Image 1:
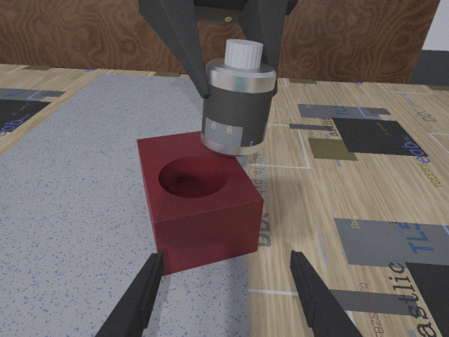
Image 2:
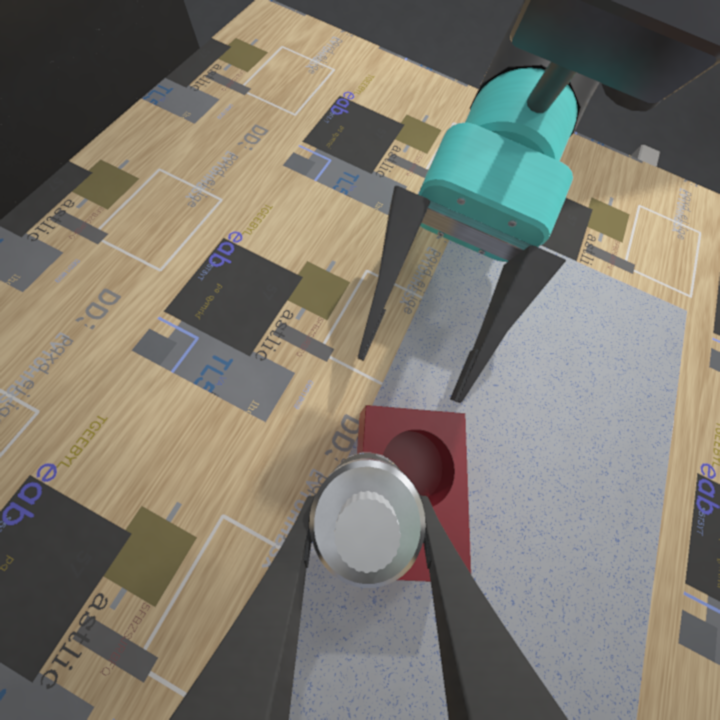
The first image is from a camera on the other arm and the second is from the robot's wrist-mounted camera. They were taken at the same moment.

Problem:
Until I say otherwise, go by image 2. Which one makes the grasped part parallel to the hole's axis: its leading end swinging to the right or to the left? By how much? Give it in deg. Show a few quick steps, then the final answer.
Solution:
Leading end at (367, 493)
50 mm back along its center line: (367, 523)
If it were straight, that would be at (382, 515)
The difference has a component of 15.3 px to the left
At about 2.91 px/mm, that's 15.3 / 2.91 = 5.3 mm
Its rear end leans asin(5.3 / 50) = 6° that way, so its leading end points to the right
Answer: Left, 6°

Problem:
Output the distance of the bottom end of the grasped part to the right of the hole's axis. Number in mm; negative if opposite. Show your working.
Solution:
Leading end at (367, 493), hole at (418, 467)
Gap along the axis ≈ 10.0 mm
Pushed straight in, it lands at (365, 491)
Its miss has a component of 53.8 px to the left
Scale that way ≈ 1.8 px/mm
Offset = 53.8 / 1.8 = 29.9 mm
Answer: -29.9

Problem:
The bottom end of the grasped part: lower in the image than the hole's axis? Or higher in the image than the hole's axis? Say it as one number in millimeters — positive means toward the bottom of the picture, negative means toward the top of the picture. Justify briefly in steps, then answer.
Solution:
Leading end at (367, 493), hole at (418, 467)
Gap along the axis ≈ 10.0 mm
Pushed straight in, it lands at (365, 491)
Its miss has a component of 22.8 px toward the bottom of the picture
Scale that way ≈ 1.96 px/mm
Offset = 22.8 / 1.96 = 11.6 mm
Answer: 11.6

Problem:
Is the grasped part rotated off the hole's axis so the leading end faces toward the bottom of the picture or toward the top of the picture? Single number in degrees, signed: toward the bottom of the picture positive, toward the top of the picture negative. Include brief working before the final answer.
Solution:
Leading end at (367, 493)
50 mm back along its center line: (367, 523)
If it were straight, that would be at (382, 515)
The difference has a component of 7.6 px toward the bottom of the picture
At about 3.27 px/mm, that's 7.6 / 3.27 = 2.3 mm
Its rear end leans asin(2.3 / 50) = 3° that way, so its leading end points toward the top of the picture
Answer: -3
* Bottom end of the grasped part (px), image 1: (231, 143)
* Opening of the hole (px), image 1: (193, 175)
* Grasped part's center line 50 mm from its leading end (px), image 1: (242, 63)
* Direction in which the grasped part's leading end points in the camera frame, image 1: [-0.11, 0.86, 0.50]
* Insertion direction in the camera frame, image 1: [-0.03, 0.82, 0.57]
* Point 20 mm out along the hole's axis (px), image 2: (429, 470)
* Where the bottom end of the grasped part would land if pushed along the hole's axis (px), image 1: (231, 156)

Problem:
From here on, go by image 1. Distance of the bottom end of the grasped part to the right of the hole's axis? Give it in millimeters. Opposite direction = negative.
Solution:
23.6

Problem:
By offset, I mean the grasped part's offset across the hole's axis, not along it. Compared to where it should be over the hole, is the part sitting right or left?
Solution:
right
